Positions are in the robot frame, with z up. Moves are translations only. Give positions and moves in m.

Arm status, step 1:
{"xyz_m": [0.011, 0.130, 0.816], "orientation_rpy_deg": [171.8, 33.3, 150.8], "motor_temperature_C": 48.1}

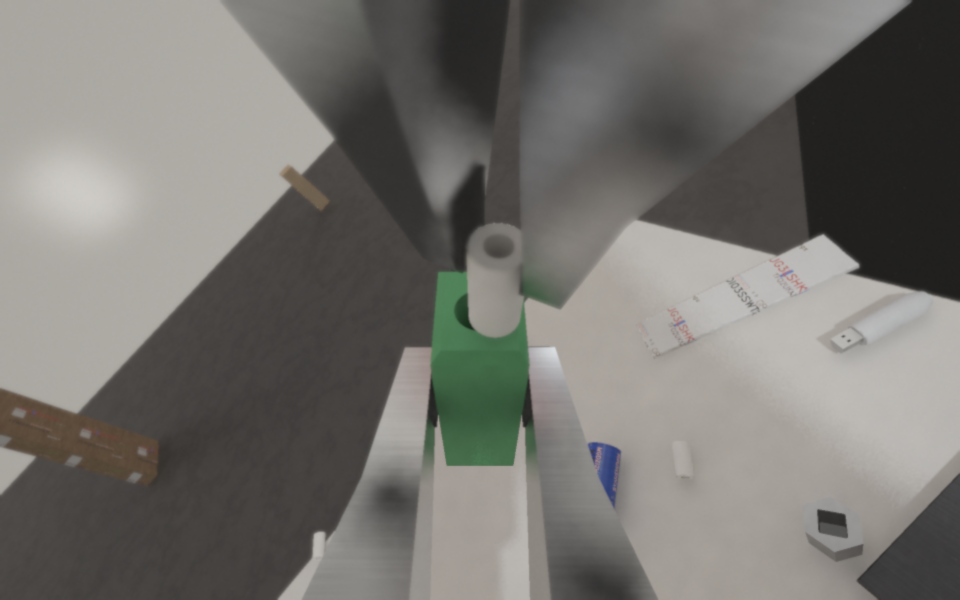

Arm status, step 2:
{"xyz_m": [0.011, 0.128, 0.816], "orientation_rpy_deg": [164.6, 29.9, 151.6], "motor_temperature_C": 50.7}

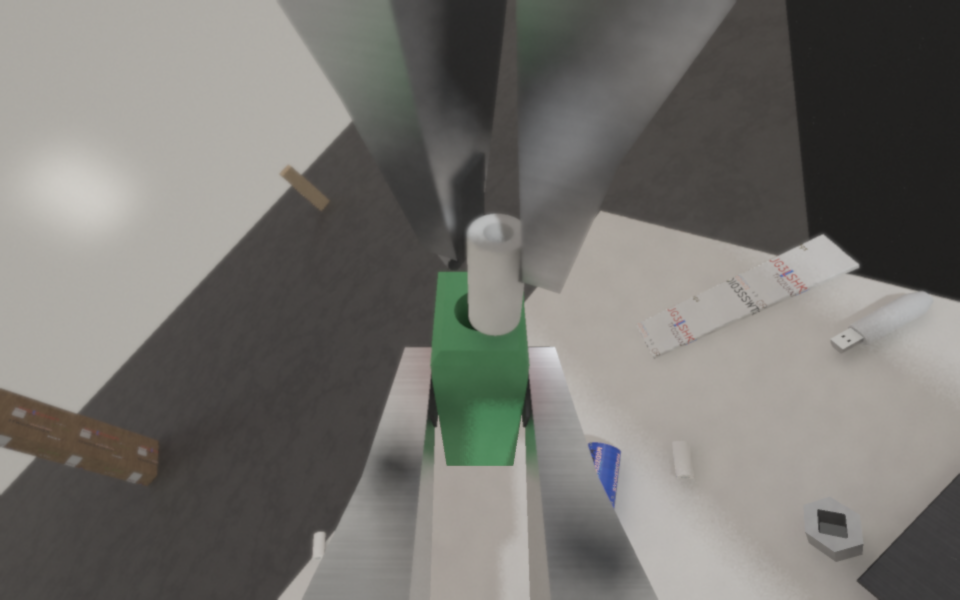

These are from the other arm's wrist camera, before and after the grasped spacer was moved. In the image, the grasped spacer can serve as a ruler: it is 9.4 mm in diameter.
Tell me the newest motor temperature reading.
50.7 C
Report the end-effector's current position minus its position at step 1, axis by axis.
[0.000, -0.002, 0.000]
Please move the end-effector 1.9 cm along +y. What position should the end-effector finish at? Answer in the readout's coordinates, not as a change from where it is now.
[0.011, 0.147, 0.816]
